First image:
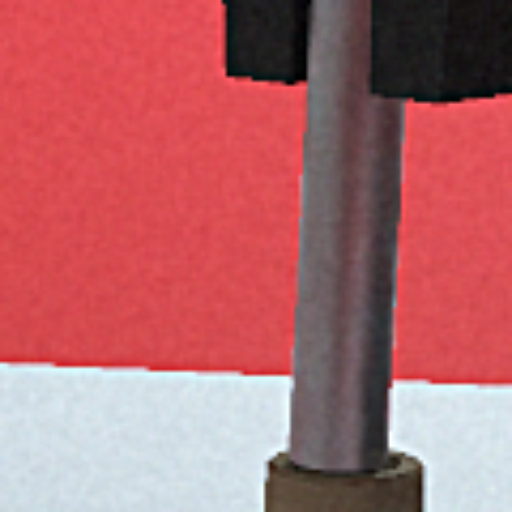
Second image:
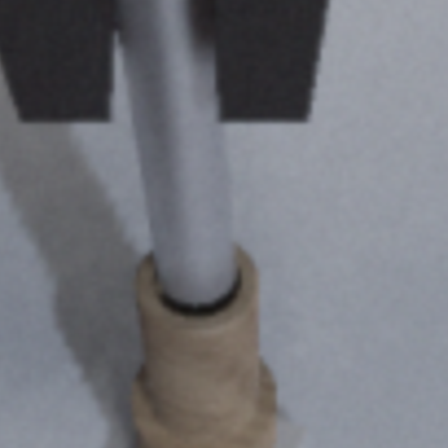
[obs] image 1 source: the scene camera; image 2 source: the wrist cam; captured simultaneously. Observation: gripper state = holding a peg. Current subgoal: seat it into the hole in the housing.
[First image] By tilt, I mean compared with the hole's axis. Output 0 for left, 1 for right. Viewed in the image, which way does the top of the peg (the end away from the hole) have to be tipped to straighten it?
0
